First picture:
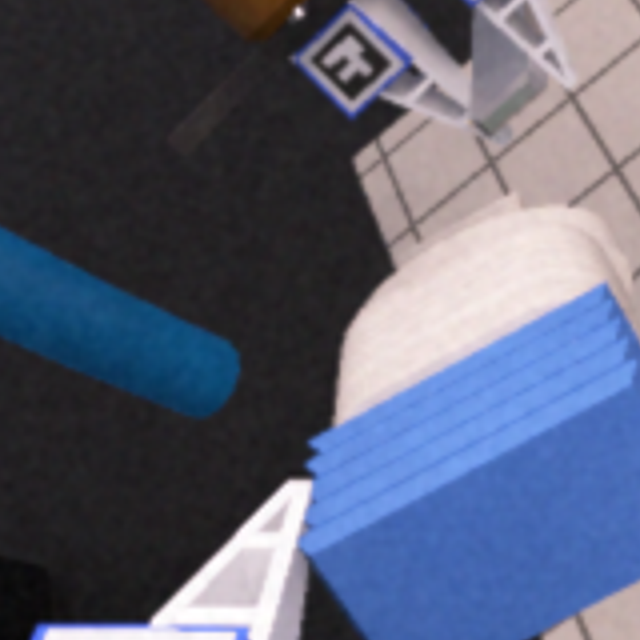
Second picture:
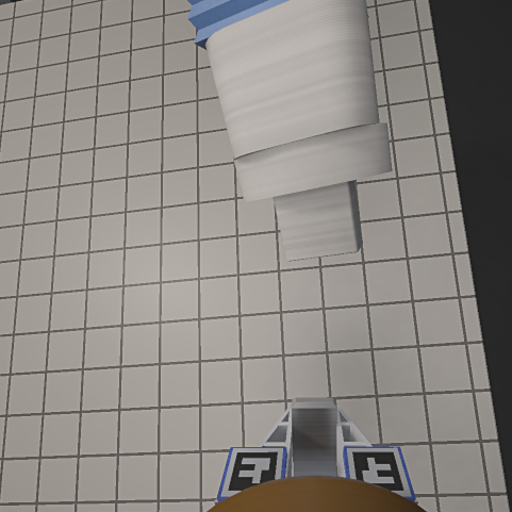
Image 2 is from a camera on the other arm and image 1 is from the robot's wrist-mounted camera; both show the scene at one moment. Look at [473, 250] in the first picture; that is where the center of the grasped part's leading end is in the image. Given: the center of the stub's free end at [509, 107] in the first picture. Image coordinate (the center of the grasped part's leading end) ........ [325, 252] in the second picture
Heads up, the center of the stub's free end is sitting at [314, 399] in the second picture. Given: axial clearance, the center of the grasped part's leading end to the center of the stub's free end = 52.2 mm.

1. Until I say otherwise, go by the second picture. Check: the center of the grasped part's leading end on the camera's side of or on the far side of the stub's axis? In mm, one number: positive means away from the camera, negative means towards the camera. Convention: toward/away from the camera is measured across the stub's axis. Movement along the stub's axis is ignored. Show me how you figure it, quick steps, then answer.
The second picture: leading end at [325, 252], stub at [314, 399]
The first picture: leading end at [473, 250], stub at [509, 107]
Let g be the gap along the axis, d the offset away from the second picture's camera, and s the offset to the right in the second picture
s ≈ 3.8 mm
In the second picture it looks 41.5 mm out along the axis: 0.85 g + 0.53 d - 0.01 s = 41.5
In the first picture it looks -6.2 mm across the axis (right is positive): 0.66 d - 0.75 s = -6.2
Solving: g = 52.0 mm, d = -5.1 mm
Answer: -5.1
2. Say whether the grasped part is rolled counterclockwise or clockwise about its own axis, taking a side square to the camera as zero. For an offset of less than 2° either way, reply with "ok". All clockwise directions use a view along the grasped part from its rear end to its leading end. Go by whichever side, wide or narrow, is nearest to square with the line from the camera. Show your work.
Across its leading end, its midline runs from [292, 256] to [361, 247]
Square to the camera, that would run from [290, 259] to [361, 245]
So it's rolled about 15° clockwise
Answer: clockwise
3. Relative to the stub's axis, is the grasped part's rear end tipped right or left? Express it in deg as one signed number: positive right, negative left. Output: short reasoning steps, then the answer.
Leading end at [325, 252]
50 mm back along its center line: [288, 51]
If it were straight, that would be at [325, 54]
The difference has a component of 36.6 px left
At about 4.04 px/mm, that's 36.6 / 4.04 = 9.1 mm
Its rear end leans asin(9.1 / 50) = 10° that way, so its leading end points right
Answer: -10
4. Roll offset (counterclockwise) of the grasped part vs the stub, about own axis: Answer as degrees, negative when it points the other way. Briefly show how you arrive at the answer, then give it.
Across its leading end, its midline runs from [292, 256] to [361, 247]
Matched to the stub, that would run from [290, 259] to [361, 245]
So it's rolled about 16° clockwise
Answer: -16
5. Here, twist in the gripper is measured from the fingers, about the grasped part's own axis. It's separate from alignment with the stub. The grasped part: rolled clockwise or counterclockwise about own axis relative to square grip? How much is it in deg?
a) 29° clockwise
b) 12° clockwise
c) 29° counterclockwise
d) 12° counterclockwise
c
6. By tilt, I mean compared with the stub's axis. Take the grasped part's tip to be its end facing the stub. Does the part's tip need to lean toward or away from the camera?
It needs to lean toward the camera.
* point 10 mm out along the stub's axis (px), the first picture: [509, 130]
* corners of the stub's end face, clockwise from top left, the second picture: [295, 397], [332, 397], [332, 401], [295, 402]
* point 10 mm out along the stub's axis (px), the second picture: [314, 374]
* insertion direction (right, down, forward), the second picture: [0.01, 0.96, 0.27]
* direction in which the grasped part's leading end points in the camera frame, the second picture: [0.20, 0.92, 0.34]
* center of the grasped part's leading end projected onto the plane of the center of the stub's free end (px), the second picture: [325, 408]
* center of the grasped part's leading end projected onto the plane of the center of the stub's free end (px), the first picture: [476, 102]
